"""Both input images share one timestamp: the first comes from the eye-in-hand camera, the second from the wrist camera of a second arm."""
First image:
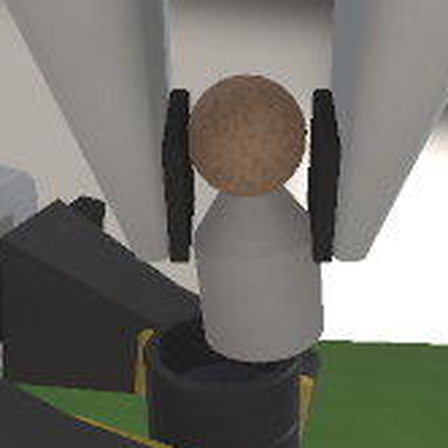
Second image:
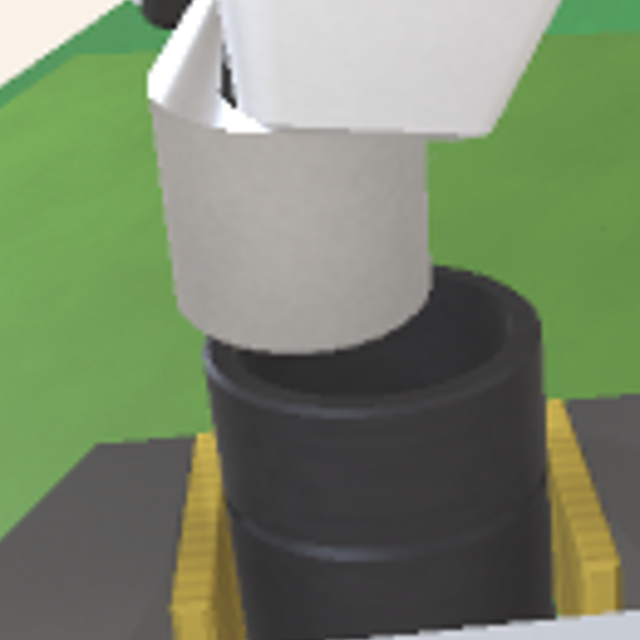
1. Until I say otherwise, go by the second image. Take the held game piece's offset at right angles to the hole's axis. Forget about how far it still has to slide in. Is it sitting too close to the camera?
No
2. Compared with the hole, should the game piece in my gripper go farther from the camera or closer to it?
It should go closer to the camera.
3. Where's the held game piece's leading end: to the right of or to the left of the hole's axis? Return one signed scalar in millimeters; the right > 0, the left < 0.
-4
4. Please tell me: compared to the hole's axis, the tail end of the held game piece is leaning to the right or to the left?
Right
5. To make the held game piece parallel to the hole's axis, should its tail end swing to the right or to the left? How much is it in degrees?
2 degrees left
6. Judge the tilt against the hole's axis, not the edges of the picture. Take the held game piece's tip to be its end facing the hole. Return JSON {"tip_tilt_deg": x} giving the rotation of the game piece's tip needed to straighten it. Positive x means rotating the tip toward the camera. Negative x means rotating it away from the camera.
{"tip_tilt_deg": 5}
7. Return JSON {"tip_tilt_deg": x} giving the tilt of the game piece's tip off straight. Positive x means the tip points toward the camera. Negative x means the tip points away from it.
{"tip_tilt_deg": -5}
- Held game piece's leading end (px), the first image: (264, 331)
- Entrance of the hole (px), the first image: (222, 346)
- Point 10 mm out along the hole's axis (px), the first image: (221, 278)
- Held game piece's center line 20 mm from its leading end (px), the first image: (251, 192)
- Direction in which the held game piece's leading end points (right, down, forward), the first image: [0.09, 0.88, 0.46]
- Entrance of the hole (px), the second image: (372, 330)
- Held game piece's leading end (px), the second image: (304, 292)
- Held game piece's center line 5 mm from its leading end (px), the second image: (298, 222)
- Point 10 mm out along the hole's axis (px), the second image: (357, 177)
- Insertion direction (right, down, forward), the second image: [0.03, 0.84, 0.54]
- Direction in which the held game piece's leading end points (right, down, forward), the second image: [-0.02, 0.80, 0.60]
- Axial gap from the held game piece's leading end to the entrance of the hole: 1 mm
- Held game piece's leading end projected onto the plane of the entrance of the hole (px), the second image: (306, 304)
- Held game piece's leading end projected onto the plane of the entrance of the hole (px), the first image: (264, 336)
